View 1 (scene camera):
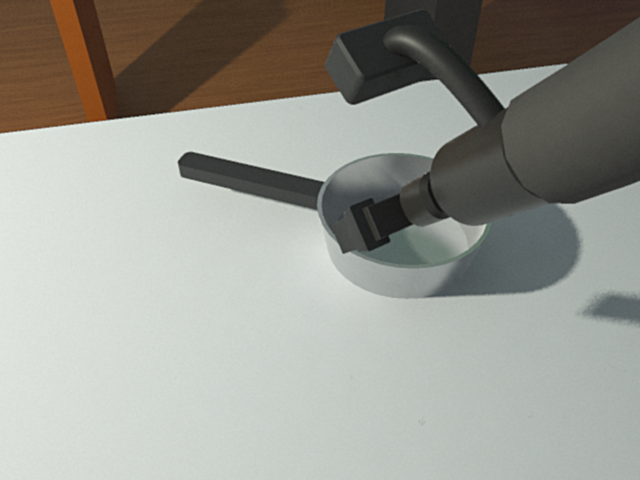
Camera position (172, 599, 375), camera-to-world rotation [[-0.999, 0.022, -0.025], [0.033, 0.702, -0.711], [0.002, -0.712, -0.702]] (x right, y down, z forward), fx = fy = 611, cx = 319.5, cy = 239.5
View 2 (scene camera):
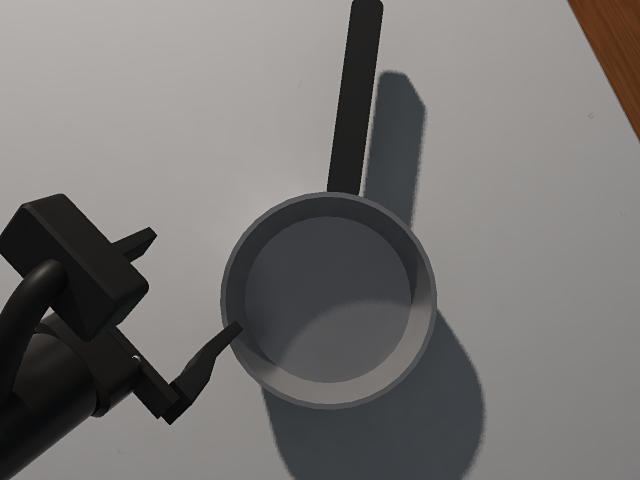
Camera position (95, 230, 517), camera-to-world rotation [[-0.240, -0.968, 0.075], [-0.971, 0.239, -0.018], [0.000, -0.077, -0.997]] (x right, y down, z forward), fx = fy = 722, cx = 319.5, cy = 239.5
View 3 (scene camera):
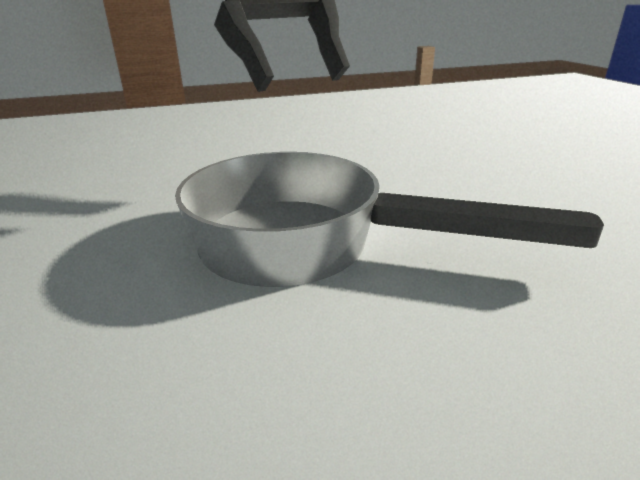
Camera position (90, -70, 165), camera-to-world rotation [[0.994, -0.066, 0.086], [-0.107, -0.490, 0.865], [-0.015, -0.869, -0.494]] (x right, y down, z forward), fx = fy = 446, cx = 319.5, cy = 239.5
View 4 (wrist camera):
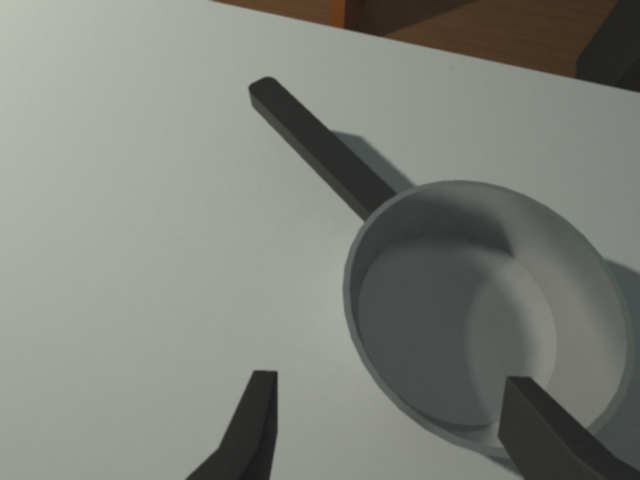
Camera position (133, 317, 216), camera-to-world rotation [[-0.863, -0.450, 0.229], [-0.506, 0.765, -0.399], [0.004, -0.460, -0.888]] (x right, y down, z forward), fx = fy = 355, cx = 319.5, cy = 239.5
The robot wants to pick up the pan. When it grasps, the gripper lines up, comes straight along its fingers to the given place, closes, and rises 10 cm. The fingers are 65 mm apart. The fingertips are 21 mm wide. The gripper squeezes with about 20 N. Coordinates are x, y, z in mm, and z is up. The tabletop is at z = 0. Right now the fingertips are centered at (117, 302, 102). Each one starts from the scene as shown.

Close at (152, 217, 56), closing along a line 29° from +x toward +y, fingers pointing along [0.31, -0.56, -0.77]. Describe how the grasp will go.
The fingers miss it, and close on air.

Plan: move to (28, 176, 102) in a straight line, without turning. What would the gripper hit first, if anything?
Nothing
